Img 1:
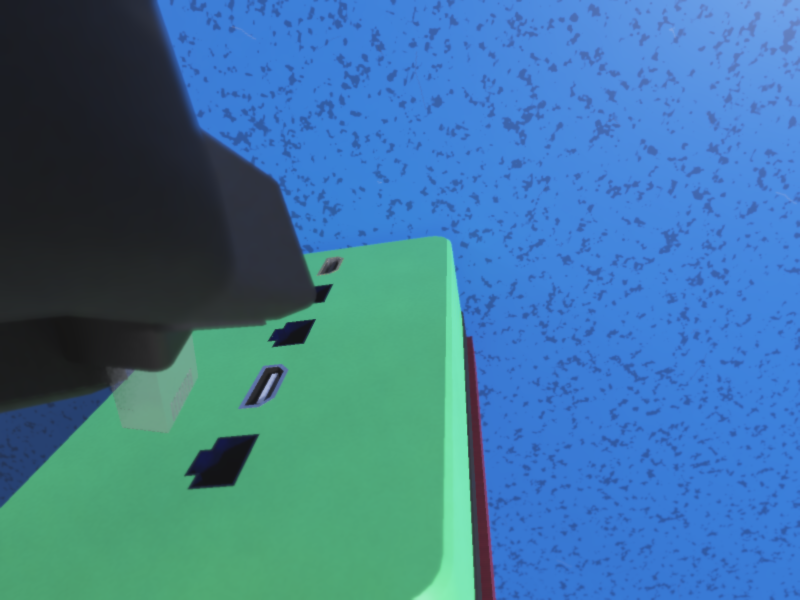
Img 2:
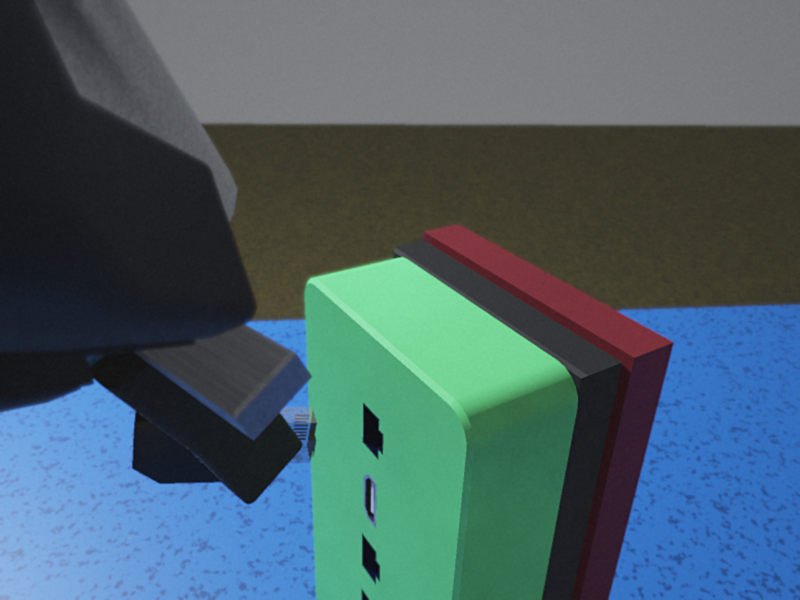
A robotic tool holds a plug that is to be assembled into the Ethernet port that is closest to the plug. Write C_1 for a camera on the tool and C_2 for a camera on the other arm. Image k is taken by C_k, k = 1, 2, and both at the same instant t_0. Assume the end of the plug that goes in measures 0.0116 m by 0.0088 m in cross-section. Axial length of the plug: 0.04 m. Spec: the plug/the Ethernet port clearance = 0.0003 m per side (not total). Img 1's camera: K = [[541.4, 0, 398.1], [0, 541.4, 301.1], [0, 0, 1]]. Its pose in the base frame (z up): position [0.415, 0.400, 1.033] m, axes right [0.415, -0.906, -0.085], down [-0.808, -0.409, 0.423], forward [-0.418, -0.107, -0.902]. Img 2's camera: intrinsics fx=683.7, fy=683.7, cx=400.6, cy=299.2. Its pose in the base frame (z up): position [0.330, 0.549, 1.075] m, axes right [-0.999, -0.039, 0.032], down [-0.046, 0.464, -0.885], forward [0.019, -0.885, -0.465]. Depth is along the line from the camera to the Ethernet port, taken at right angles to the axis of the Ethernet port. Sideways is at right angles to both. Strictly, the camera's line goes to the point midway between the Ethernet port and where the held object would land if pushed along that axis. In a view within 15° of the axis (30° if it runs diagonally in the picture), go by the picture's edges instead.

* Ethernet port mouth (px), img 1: (225, 460)
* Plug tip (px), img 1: (162, 401)
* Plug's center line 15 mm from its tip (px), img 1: (146, 324)
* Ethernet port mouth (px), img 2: (370, 431)
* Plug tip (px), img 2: (311, 435)
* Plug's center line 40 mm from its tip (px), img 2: (135, 435)
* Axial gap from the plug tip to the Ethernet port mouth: 17.6 mm
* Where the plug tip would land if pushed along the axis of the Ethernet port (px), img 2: (374, 412)
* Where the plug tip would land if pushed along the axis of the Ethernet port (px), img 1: (200, 490)
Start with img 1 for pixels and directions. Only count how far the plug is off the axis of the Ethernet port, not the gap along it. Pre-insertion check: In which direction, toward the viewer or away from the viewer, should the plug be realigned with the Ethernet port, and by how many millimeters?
Away from the viewer, 4.7 mm
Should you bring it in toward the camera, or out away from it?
Out away from it
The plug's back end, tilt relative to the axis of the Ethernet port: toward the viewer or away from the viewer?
Toward
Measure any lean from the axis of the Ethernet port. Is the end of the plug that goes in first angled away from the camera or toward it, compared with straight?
away
